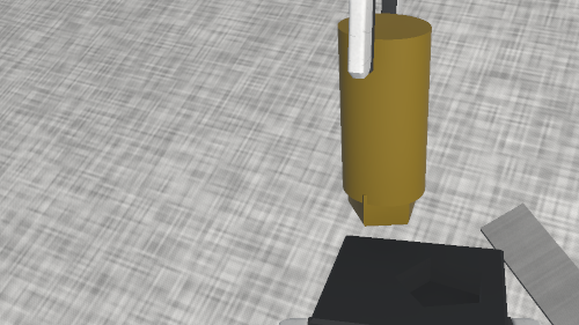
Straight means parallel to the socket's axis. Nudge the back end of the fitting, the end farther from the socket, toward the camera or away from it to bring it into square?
Away from it
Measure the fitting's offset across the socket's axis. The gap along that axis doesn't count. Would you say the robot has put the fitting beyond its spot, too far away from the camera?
Yes
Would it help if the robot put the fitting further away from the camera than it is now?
No
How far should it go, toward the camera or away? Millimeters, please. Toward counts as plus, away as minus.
+23.2 mm
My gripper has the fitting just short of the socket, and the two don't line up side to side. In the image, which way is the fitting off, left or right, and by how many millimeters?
Left, 17.6 mm
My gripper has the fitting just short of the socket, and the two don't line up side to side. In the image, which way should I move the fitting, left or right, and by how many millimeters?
Right, 17.6 mm
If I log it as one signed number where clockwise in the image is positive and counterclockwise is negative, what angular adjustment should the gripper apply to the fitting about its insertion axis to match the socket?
-4°
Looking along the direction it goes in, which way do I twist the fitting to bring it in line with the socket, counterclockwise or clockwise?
Twist it 4° counterclockwise.
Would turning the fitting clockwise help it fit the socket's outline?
No.
